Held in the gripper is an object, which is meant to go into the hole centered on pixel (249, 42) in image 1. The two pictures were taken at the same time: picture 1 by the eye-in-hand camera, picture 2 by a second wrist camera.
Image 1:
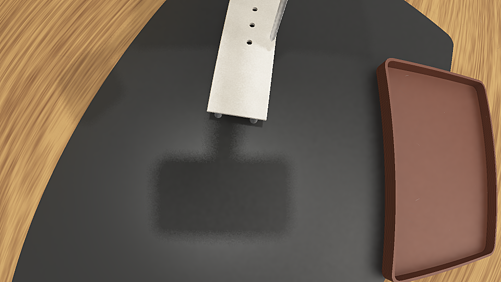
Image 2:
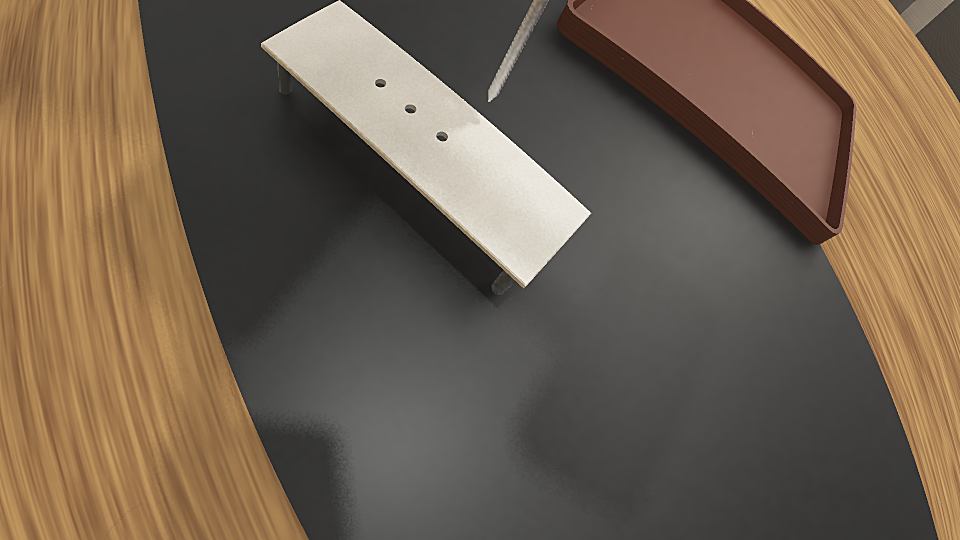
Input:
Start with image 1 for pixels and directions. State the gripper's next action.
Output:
Swing the object's rear end 3° away from the camera, pivoting on its tip. Move the object 12.8 mm left and 3.1 mm away from the camera. Then guide it straight in.
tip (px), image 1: [271, 41]
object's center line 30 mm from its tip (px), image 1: [279, 13]
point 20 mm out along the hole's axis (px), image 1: [252, 24]
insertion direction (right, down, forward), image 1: [-0.10, 0.18, 0.98]
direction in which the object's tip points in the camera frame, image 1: [-0.07, 0.14, 0.99]
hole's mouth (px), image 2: [442, 136]
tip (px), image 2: [489, 101]
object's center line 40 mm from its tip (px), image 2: [537, 7]
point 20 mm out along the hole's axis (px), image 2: [456, 95]
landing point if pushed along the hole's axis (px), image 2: [478, 125]
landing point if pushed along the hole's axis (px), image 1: [267, 51]
